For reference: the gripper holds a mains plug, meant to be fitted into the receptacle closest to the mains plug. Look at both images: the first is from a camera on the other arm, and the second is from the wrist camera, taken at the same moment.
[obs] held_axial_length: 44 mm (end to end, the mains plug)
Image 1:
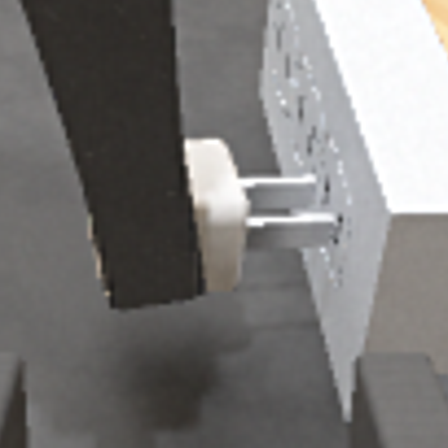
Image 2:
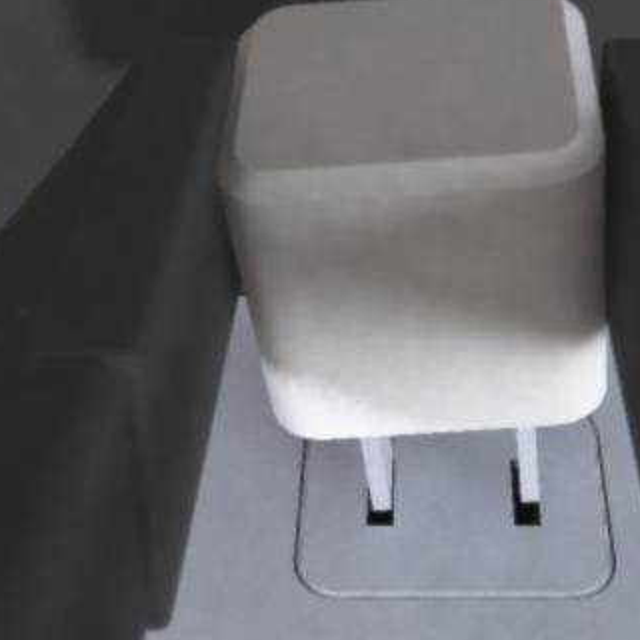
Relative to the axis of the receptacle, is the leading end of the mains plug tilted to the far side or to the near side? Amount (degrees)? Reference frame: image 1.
far side, 5°
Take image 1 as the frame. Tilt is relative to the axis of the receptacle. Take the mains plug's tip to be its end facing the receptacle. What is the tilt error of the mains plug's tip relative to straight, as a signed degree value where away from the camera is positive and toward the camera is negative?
+5°
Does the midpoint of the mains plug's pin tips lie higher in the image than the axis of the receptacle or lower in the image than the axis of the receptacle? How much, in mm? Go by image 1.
0.0 mm
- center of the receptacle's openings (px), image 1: [332, 211]
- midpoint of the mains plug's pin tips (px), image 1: [323, 211]
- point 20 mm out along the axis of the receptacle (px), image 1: [230, 212]
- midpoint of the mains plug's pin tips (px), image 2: [455, 477]
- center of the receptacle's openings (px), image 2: [453, 491]
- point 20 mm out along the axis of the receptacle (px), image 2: [456, 330]
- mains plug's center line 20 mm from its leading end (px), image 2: [436, 319]
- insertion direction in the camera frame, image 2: [0.00, 0.80, 0.60]
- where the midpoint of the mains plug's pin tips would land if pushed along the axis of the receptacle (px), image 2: [455, 490]
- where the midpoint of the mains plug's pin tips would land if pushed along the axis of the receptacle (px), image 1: [331, 210]
